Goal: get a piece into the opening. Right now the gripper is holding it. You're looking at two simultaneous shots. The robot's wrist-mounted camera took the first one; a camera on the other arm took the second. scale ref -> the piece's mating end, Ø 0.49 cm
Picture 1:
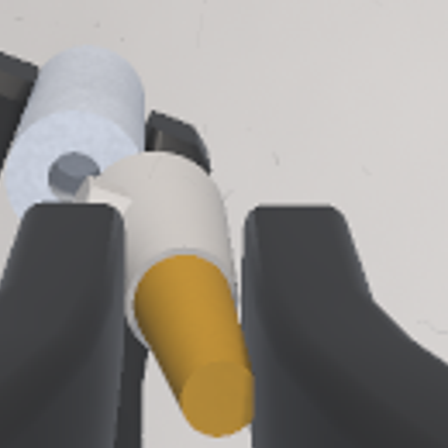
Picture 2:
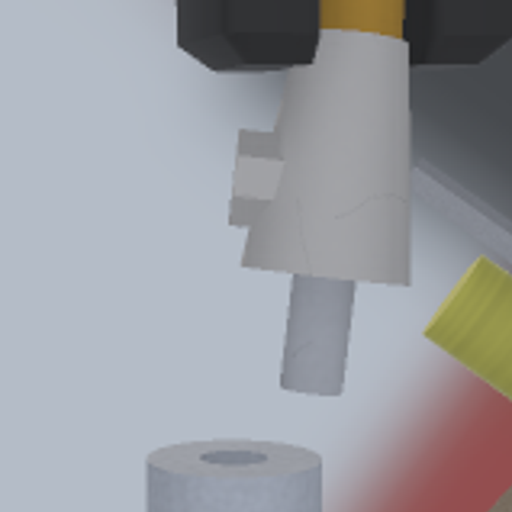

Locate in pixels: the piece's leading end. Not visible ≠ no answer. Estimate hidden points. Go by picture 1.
(140, 194)

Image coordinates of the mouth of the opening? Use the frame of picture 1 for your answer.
(74, 178)

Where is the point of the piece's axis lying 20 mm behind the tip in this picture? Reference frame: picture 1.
(169, 270)

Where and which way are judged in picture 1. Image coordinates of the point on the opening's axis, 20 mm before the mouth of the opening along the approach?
(62, 251)

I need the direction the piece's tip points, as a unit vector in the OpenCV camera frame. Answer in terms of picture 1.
[-0.12, -0.11, 0.99]

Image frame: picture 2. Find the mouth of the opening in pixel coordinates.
(234, 457)

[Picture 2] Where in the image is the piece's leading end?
(310, 391)

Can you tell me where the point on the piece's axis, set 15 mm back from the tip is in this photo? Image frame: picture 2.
(334, 197)

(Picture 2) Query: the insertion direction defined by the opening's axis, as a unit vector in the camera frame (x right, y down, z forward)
[0.00, 0.99, 0.13]

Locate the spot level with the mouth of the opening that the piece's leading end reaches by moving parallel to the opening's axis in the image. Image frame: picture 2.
(310, 451)

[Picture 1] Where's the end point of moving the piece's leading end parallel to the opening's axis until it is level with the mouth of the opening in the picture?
(140, 179)

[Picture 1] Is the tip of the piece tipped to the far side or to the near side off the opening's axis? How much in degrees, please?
far side, 1°

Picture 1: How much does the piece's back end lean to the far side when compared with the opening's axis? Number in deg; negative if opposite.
-1

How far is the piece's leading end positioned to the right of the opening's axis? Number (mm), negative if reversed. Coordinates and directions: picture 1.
6.3

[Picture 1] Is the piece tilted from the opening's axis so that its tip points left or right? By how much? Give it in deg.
left, 7°

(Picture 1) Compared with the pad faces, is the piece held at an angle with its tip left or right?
left

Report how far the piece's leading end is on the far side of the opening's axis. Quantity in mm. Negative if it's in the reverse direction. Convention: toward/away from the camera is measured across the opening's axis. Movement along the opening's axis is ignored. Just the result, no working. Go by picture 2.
2.4

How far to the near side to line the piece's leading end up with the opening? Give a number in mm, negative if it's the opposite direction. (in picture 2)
2.4
